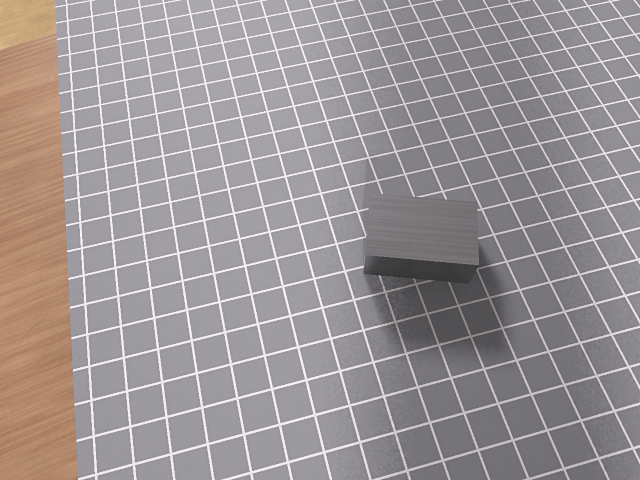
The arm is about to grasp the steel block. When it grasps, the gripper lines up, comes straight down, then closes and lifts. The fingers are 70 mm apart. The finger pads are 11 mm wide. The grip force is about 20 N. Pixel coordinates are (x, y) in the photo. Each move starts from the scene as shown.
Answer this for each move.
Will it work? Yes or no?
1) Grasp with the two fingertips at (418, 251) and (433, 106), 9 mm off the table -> No
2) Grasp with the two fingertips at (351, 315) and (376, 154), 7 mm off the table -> Yes
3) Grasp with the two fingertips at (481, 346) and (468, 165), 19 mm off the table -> No
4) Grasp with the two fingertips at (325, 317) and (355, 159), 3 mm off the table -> No
